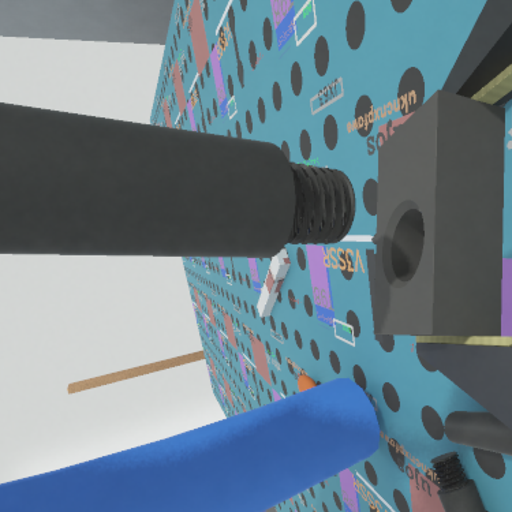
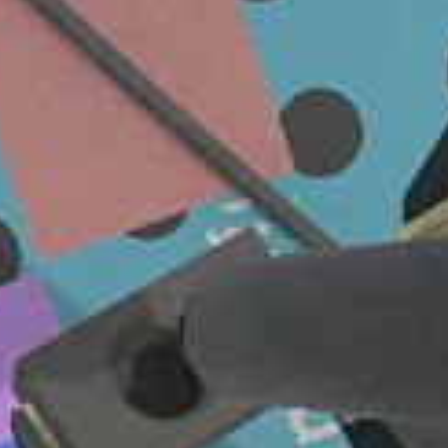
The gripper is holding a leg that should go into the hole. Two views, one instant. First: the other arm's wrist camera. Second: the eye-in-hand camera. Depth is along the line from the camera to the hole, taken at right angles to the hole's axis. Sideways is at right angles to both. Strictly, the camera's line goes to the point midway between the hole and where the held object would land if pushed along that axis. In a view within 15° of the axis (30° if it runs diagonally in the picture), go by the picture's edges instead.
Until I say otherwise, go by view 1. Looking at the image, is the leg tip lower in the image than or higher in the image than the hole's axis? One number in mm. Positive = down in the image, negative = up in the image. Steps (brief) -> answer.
Tip at [333, 207], hole at [401, 244]
Gap along the axis ≈ 18.4 mm
Pushed straight in, it lands at [408, 218]
Its miss has a component of 27.0 px up in the image
Scale that way ≈ 4.36 px/mm
Offset = 27.0 / 4.36 = 6.2 mm
=> -6.2
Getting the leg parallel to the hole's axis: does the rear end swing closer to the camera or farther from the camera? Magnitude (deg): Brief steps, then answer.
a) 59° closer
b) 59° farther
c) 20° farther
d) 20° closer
If it were straight, the leg would be seen about 72° from end-on
It's seen about 52° from end-on
Its rear end leans 72 - 52 = 20° closer to the camera, so its tip points farther from the camera
=> c
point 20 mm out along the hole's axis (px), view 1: [321, 235]
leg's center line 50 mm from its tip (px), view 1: [52, 185]
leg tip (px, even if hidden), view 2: [222, 331]
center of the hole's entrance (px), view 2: [164, 368]
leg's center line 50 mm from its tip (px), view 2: [332, 332]
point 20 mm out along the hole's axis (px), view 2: [186, 327]
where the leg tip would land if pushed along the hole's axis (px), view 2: [199, 368]
